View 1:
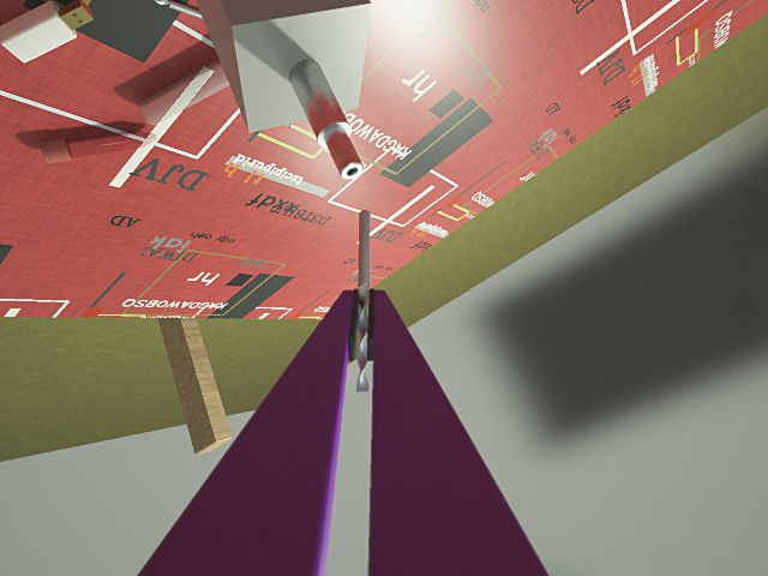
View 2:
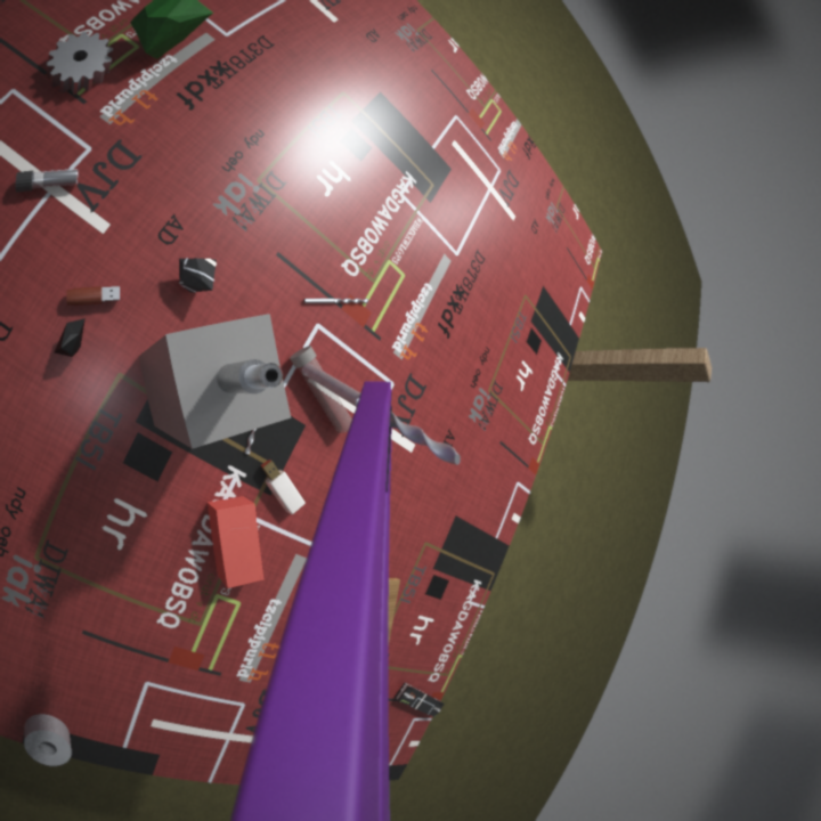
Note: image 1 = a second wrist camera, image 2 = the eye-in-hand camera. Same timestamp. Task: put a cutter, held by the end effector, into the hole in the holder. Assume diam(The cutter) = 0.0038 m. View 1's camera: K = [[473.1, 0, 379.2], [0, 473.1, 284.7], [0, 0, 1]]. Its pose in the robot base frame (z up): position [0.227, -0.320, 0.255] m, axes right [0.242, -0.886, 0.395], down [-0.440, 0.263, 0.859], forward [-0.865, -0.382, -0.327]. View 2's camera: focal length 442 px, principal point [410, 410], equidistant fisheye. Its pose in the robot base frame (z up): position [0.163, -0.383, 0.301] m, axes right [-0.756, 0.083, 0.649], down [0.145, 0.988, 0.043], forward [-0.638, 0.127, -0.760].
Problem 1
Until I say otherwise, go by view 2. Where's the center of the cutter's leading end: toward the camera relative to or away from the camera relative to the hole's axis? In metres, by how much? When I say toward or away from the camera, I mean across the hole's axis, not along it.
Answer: Away, 0.0066 m

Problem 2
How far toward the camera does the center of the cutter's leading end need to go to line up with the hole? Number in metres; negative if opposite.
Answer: 0.0066
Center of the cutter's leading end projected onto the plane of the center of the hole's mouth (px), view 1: [351, 183]
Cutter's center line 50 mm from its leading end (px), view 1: [362, 362]

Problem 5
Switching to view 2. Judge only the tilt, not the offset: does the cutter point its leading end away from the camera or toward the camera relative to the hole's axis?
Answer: Toward

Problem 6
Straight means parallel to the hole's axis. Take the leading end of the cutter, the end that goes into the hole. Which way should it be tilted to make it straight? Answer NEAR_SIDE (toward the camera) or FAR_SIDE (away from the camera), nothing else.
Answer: FAR_SIDE
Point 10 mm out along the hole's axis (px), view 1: [364, 196]
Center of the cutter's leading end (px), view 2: [306, 368]
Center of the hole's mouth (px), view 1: [352, 171]

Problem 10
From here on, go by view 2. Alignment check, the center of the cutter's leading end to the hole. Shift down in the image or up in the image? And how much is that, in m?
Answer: Down, 0.0012 m

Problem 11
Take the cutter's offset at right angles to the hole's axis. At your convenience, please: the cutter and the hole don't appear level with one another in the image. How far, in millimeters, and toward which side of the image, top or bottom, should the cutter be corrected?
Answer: Toward the bottom, 1.2 mm
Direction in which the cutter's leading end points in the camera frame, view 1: [0.00, -0.94, 0.35]
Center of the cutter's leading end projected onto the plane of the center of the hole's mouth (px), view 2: [290, 370]
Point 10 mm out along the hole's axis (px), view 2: [284, 374]
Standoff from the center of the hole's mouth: 0.0119 m
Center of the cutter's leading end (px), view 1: [364, 212]
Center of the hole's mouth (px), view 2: [271, 375]

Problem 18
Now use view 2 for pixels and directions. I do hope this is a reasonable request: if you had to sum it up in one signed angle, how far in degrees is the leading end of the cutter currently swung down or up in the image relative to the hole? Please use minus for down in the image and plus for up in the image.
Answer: +22°

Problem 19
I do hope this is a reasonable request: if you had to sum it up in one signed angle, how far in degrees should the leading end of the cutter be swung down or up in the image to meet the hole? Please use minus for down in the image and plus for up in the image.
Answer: -22°
